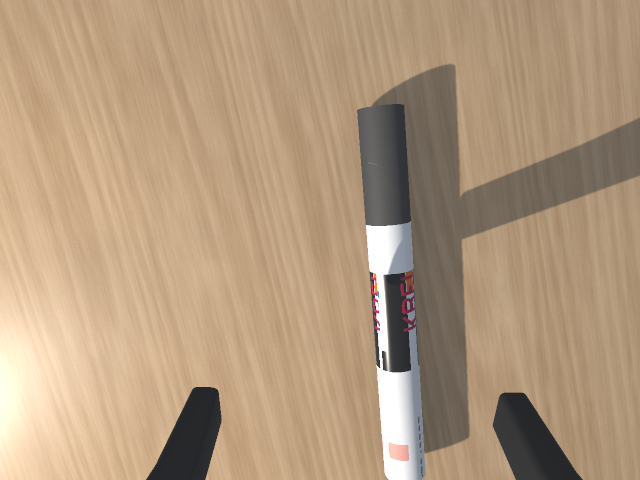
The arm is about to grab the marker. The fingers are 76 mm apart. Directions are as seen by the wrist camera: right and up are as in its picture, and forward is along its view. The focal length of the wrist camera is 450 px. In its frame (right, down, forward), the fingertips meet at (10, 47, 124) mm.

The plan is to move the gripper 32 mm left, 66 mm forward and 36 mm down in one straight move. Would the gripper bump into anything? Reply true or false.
true

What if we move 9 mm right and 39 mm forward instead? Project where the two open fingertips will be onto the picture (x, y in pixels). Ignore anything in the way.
(269, 366) and (479, 370)

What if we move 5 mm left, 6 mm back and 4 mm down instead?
(194, 431) and (483, 436)
